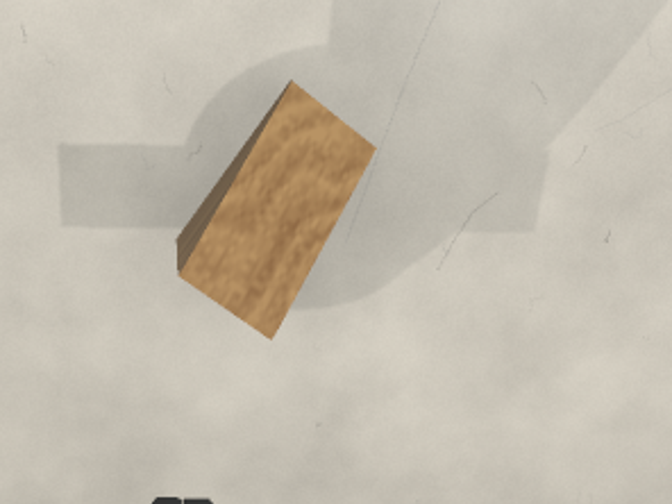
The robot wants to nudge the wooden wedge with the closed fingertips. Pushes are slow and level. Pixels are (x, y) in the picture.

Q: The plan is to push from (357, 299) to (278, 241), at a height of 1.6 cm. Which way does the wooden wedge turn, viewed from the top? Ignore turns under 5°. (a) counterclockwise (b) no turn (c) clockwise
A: b
